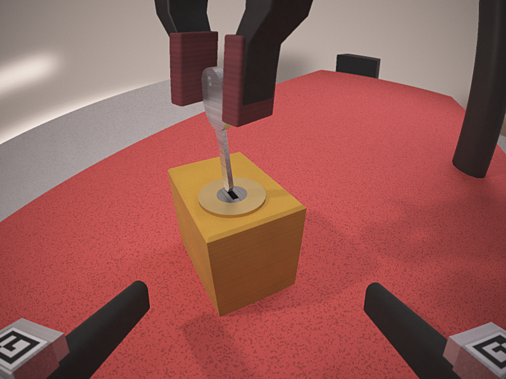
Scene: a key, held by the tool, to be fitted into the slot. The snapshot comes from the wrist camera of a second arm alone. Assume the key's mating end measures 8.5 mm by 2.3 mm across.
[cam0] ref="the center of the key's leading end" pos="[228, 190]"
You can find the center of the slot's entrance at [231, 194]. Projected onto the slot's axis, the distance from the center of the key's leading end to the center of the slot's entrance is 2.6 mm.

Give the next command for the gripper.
Swing the key's tail end 4° to the right and 4° toward the viewer, pivoting on its lower end. Move the key 1 mm to the right and 1 mm away from the viewer. Then slide it straight in.

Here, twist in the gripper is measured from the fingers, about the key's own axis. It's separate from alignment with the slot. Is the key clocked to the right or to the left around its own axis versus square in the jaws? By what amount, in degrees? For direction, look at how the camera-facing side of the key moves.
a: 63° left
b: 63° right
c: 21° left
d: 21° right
c
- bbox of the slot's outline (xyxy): [225, 188, 239, 199]
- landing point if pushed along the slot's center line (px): [228, 194]
